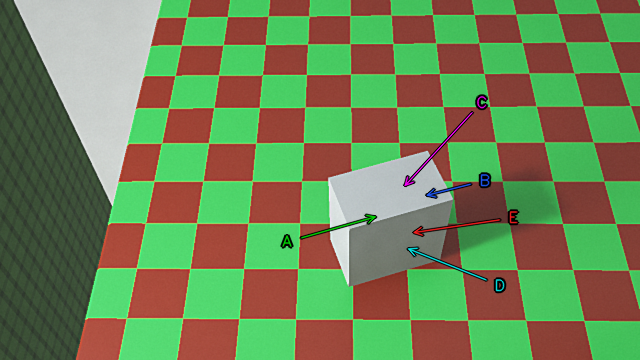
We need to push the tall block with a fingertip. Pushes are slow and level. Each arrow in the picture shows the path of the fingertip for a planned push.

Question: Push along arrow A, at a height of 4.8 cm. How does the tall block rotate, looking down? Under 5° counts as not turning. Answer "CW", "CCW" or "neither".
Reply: CCW
